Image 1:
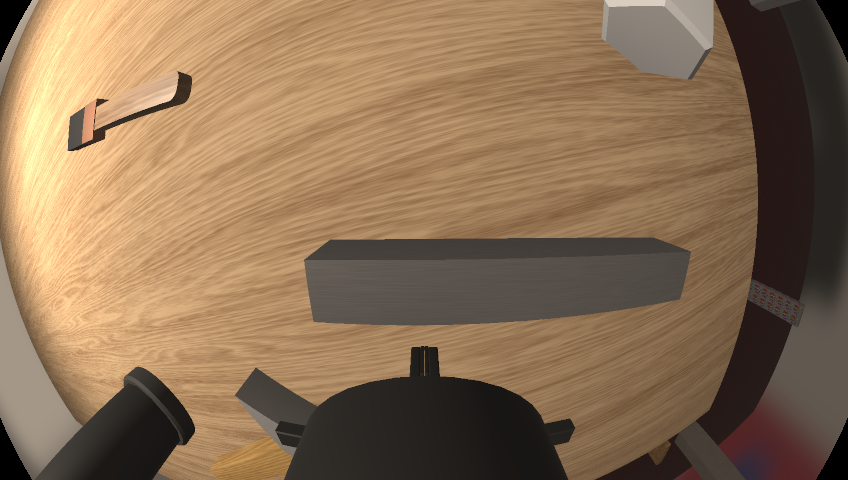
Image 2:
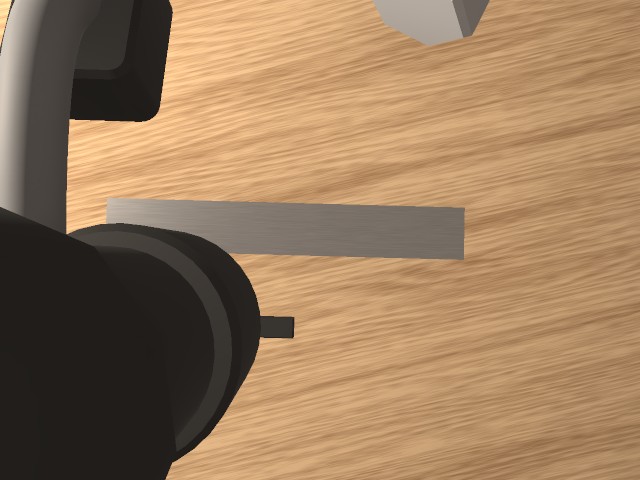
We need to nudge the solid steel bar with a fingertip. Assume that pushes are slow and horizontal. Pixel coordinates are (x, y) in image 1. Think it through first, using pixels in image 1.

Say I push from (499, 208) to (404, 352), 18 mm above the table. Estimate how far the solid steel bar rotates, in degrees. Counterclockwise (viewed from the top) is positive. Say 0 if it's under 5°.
Center of mass: (528, 275)
Looking along the push, its line passes 28 mm right of the center of mass.
Pushing on the right turns it counterclockwise.
Answer: 30
